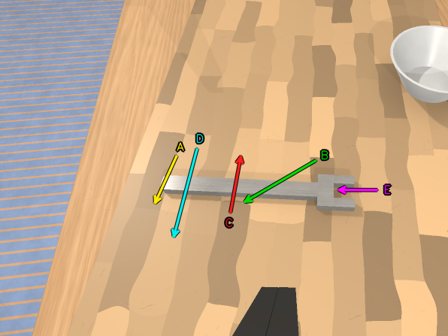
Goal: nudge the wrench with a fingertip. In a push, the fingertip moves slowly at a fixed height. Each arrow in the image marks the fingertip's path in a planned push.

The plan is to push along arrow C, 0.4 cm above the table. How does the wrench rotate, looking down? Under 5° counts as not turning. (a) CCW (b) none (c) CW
c
